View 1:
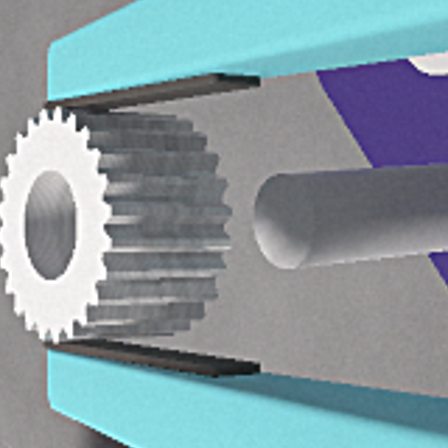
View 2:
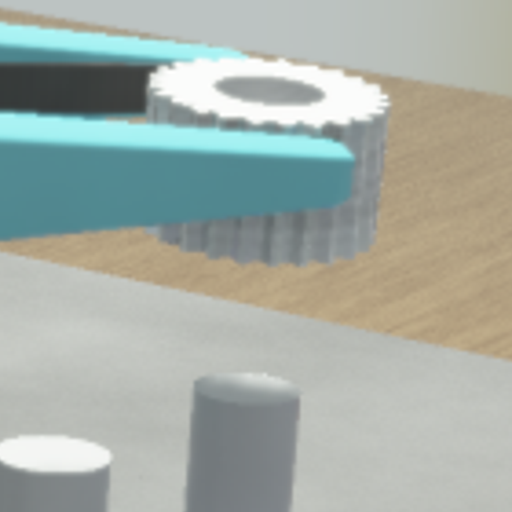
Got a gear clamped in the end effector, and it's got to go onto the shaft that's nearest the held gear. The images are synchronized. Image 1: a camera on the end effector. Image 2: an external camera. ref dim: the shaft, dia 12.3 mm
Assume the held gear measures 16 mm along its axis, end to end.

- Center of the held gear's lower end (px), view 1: (165, 225)
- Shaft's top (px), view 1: (283, 221)
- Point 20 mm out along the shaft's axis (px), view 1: (154, 232)
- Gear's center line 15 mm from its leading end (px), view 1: (56, 225)
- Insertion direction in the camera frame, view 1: [0.85, -0.07, 0.52]
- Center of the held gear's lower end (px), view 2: (255, 228)
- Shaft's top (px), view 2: (247, 388)
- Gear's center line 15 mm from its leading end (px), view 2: (269, 98)
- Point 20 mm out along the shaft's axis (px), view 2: (260, 216)
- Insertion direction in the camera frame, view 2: [-0.07, 0.95, 0.31]
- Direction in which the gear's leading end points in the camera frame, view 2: [-0.08, 0.92, 0.37]
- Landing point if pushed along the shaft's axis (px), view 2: (243, 390)
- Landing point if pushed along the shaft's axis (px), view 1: (286, 214)
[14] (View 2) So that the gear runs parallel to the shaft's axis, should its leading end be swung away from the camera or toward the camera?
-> Toward
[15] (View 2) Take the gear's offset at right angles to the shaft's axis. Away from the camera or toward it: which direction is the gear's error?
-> Toward the camera.
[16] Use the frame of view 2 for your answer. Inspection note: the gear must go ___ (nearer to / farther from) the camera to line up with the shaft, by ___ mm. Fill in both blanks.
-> Farther from, 1 mm
